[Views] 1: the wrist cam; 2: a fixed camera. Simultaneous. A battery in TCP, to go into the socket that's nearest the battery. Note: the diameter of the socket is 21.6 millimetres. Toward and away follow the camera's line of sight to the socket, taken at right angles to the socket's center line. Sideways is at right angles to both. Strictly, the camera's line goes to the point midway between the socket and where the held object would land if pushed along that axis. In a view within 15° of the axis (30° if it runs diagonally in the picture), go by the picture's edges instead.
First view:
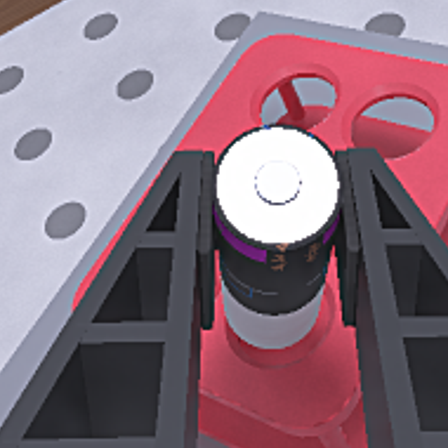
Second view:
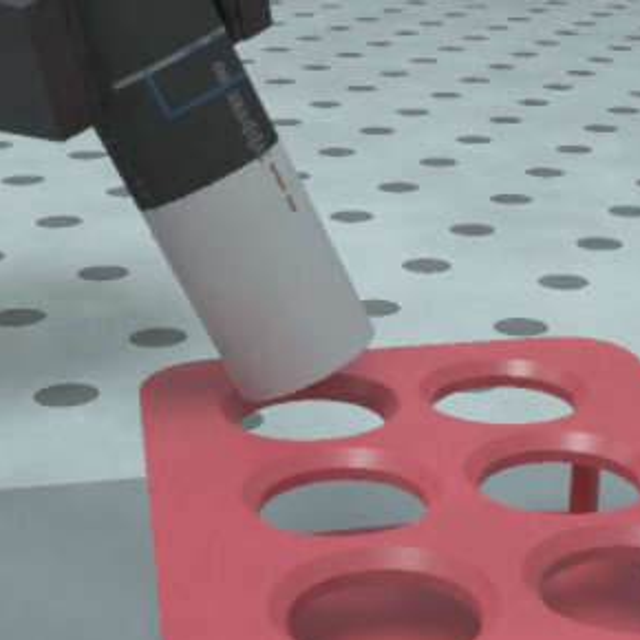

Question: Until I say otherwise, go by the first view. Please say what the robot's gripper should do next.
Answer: Swing the battery's top 8.0° left and 23.9° away from the camera, pivoting on its tip. Then slide it straight in.
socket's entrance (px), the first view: [279, 314]
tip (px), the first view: [271, 299]
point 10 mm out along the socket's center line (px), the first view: [265, 290]
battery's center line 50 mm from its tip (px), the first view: [275, 225]
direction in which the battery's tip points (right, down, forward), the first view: [-0.01, 0.51, 0.86]
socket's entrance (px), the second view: [311, 404]
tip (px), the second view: [309, 364]
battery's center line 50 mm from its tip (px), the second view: [130, 23]
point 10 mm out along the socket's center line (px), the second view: [308, 337]
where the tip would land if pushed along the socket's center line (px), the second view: [311, 404]
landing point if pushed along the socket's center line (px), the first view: [279, 314]
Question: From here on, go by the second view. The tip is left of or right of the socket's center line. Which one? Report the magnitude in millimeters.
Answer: 0.0 mm
